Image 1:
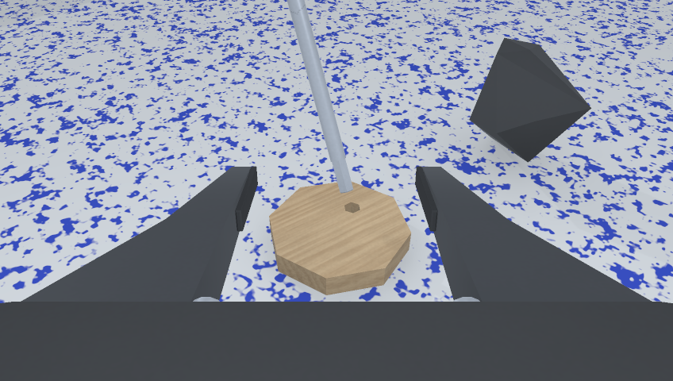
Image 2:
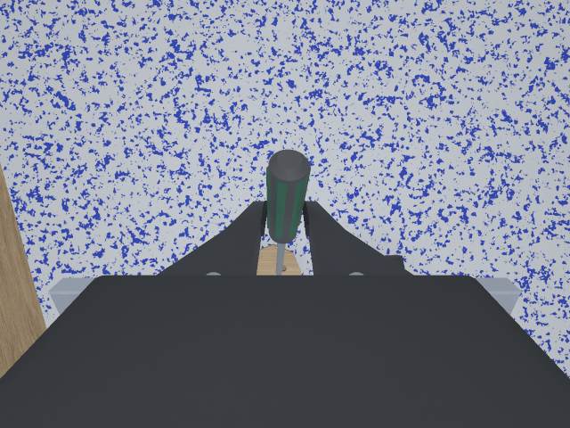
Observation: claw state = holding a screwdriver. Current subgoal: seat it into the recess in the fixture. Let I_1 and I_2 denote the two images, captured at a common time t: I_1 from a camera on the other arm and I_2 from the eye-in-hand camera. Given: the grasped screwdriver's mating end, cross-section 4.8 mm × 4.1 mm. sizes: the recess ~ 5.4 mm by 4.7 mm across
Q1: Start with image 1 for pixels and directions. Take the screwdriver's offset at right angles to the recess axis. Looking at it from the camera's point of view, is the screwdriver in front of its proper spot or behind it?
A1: front
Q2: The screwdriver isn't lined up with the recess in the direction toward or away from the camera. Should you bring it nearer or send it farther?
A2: Farther
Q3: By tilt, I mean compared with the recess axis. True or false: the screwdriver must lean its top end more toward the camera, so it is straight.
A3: True
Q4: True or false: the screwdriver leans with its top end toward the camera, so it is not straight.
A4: False
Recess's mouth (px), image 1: [352, 207]
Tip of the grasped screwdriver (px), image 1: [346, 191]
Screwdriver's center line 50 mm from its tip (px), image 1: [302, 25]
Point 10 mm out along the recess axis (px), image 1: [353, 183]
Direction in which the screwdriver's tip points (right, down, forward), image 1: [0.26, 0.94, 0.20]
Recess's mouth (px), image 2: [283, 268]
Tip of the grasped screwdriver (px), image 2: [278, 272]
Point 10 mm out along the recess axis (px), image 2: [283, 271]
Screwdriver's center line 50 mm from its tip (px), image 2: [281, 244]
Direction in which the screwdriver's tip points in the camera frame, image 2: [-0.05, 0.51, 0.86]
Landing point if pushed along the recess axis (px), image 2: [278, 270]
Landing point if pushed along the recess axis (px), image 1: [346, 214]
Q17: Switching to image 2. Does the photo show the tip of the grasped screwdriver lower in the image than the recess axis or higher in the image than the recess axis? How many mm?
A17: Lower, 1.4 mm
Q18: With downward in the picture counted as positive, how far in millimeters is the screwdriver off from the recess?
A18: +1.4 mm
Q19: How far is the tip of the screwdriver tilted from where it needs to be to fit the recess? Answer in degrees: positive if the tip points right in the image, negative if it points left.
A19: -2.3°
